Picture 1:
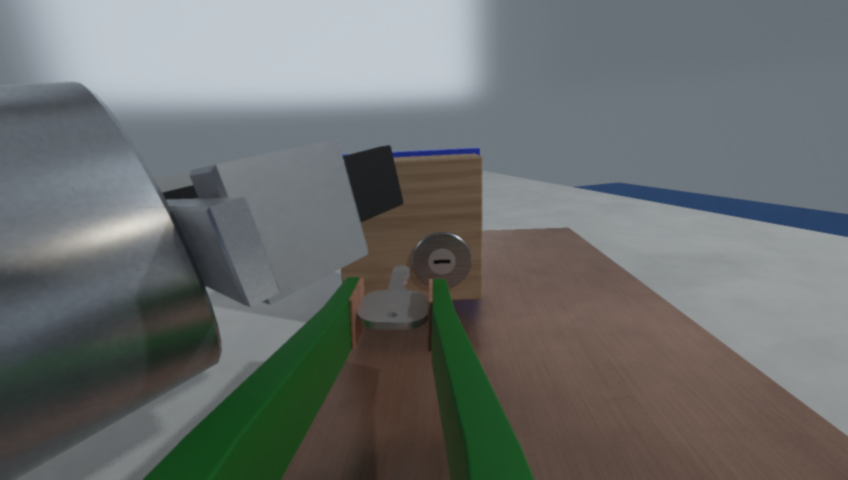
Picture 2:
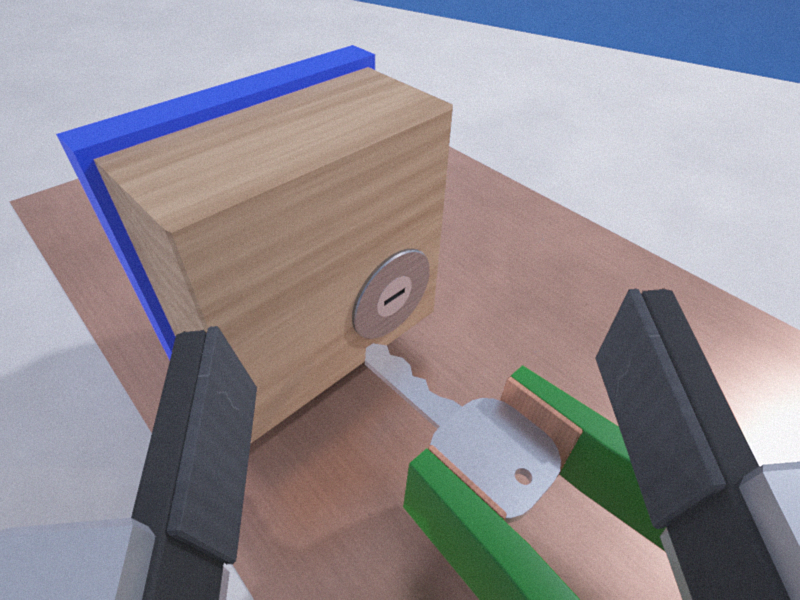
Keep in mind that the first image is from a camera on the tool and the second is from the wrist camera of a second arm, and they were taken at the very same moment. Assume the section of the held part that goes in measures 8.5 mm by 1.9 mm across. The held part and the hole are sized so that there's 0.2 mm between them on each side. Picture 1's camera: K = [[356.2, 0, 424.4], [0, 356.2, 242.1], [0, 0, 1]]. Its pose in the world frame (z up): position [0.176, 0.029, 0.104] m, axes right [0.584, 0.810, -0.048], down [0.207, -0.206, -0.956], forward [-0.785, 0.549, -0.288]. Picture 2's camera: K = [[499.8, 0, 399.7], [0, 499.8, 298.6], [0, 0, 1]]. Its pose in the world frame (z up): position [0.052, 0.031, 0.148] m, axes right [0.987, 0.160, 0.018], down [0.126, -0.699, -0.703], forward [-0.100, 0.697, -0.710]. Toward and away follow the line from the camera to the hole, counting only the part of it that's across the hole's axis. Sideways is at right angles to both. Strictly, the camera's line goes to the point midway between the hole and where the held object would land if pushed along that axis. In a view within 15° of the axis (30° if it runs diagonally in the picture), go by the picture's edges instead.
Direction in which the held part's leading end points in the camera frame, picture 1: [0.02, -0.30, 0.95]
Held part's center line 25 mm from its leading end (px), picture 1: (398, 288)
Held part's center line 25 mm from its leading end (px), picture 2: (436, 405)
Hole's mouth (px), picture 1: (442, 261)
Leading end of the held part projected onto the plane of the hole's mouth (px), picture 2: (343, 325)
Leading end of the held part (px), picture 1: (402, 267)
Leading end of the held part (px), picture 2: (369, 347)
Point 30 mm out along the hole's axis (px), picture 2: (469, 352)
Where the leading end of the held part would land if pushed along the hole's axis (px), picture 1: (404, 259)
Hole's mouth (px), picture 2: (394, 296)
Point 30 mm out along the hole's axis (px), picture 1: (443, 284)
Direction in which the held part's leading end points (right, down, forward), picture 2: [-0.70, -0.53, 0.49]
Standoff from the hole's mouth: 11.0 mm
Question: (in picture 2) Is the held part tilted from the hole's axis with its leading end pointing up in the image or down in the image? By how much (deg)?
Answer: 0°
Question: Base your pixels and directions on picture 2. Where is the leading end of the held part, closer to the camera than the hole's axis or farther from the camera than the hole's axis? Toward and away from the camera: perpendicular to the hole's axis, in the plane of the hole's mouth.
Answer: Closer
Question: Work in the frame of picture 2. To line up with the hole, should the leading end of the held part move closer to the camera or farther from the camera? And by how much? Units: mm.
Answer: 11.9 mm farther
